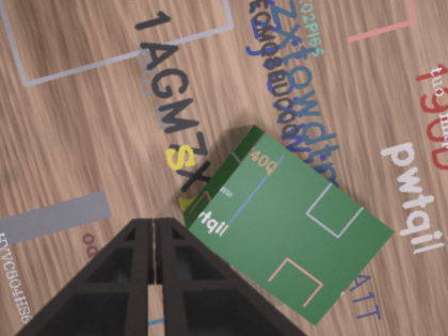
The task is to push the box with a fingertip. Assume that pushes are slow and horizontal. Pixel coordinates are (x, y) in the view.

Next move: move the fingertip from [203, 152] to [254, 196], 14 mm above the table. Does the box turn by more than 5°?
No
